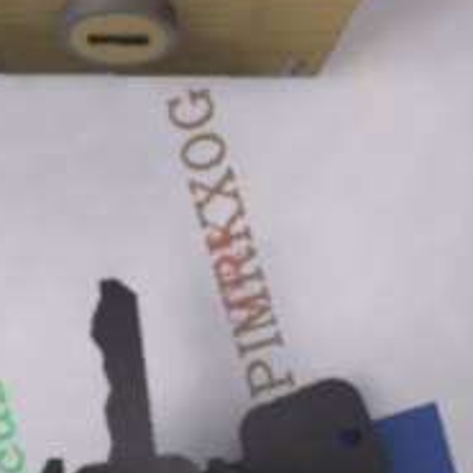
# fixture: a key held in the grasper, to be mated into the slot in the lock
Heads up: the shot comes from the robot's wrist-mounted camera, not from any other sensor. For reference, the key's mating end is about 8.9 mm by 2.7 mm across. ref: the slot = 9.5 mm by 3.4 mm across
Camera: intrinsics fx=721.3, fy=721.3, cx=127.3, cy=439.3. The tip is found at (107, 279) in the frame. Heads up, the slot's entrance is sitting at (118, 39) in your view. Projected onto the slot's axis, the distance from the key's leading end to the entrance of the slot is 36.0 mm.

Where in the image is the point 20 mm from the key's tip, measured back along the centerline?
(122, 404)
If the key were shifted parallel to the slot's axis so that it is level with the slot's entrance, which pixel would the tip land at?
(111, 48)
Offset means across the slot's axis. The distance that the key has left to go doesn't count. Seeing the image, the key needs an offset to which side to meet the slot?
The right
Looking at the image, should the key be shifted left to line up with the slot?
No
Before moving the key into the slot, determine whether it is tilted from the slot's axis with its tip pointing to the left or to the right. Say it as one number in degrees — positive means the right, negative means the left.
-8.0
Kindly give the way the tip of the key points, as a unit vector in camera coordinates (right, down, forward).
[-0.12, -0.99, -0.06]
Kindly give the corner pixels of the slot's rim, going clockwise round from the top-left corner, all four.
(86, 34), (149, 34), (149, 45), (88, 45)
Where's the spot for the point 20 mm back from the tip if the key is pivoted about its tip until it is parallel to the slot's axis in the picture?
(105, 404)
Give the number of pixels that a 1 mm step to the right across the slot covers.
6.5
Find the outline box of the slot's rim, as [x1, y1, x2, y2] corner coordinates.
[86, 34, 149, 45]
